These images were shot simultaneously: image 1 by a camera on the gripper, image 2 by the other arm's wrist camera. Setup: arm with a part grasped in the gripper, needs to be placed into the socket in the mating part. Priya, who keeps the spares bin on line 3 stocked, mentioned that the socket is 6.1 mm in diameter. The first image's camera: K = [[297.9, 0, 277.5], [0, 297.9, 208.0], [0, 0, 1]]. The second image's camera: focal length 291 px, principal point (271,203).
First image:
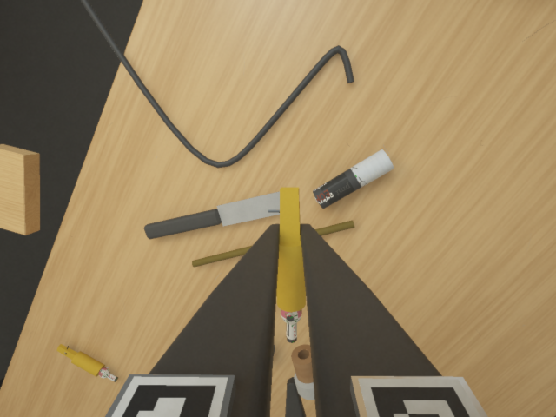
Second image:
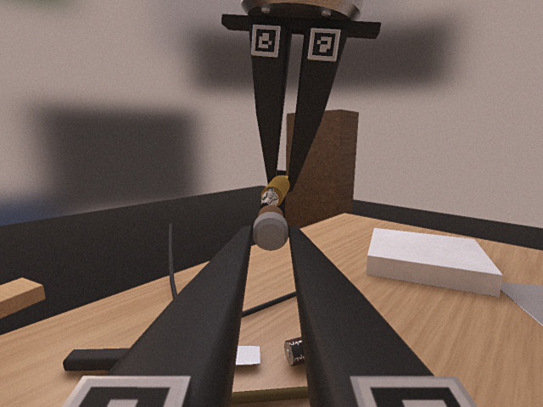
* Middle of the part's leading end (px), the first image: (291,339)
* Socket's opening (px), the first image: (303,354)
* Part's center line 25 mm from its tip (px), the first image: (291,296)
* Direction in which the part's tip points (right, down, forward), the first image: [0.03, 0.94, 0.34]
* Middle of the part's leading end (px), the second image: (264,207)
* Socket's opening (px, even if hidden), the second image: (270,216)
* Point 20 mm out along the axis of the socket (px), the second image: (270,204)
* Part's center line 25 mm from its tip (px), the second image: (272,195)
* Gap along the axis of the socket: 11 mm
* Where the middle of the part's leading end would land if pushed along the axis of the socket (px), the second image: (263,215)
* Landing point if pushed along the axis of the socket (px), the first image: (296,356)
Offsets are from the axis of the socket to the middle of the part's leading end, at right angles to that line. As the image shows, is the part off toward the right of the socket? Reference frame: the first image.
No
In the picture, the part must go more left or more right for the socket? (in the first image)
More right
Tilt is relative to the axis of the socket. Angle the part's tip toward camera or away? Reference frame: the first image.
toward
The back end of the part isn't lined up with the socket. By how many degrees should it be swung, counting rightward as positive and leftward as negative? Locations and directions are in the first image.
-11°
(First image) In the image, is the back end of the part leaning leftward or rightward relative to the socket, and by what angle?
Rightward, 11°
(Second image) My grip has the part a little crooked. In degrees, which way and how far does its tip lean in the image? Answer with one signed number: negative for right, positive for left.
11°
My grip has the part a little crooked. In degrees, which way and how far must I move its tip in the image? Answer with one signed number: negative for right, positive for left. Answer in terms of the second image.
-11°
